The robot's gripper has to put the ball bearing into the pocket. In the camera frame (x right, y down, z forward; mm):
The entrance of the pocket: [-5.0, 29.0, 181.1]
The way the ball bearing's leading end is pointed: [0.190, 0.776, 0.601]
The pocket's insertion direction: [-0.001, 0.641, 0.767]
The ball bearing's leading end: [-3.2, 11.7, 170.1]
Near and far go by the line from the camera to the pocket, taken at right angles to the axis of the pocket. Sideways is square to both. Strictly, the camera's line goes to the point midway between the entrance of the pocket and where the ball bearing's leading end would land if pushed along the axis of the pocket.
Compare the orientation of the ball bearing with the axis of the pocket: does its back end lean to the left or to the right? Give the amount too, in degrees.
11 deg left

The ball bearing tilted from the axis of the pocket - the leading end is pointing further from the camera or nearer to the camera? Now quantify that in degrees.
13 deg nearer

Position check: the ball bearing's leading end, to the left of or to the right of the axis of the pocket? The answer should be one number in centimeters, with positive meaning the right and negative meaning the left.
0.20

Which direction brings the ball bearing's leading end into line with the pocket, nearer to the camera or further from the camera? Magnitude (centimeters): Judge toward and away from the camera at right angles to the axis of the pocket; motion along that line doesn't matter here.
0.62 cm nearer
